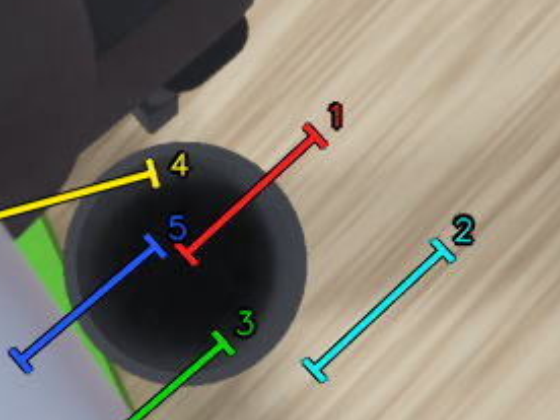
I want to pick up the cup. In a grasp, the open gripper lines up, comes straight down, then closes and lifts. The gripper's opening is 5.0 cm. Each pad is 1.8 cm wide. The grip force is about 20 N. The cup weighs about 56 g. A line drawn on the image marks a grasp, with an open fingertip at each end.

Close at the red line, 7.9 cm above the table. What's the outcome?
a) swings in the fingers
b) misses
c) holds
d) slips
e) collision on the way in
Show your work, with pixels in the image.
Open fingertips: (186, 254) and (315, 135)
Way in: clear.
The fingers overlap it by 2.0 cm from their tips.
Width at the pads: 0.6 cm
Once gripped, the pads press on it about 5° from head-on.
Weight: about 56 g
Center of mass: (182, 263), 2.9 cm horizontally from the middle of where it's gripped
The pads can hold that.
Answer: c
